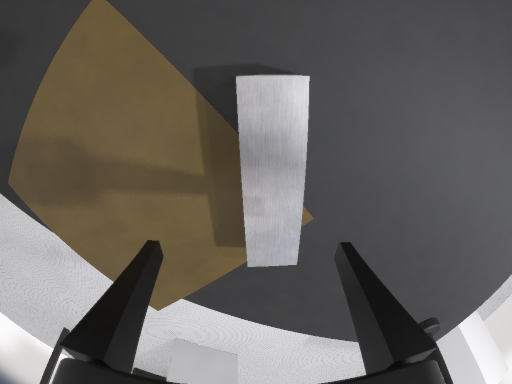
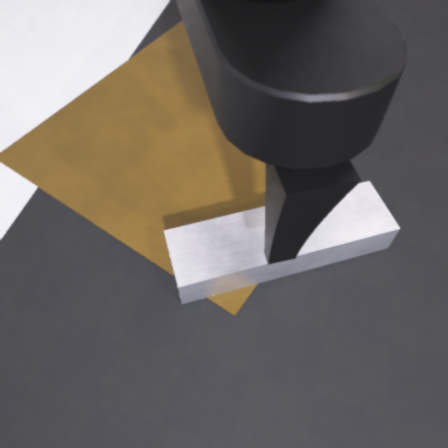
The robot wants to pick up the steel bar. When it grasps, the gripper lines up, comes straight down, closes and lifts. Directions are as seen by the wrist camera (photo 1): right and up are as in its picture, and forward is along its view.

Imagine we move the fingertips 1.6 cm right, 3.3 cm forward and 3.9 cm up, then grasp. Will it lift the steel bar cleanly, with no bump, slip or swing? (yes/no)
yes

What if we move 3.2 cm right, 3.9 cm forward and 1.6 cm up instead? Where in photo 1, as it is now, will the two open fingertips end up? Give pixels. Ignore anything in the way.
[222, 216] and [359, 215]

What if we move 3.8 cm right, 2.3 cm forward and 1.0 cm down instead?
[228, 257] and [373, 253]

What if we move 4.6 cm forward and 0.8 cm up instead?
[182, 225] and [318, 226]

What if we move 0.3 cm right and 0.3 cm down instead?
[166, 253] and [340, 254]
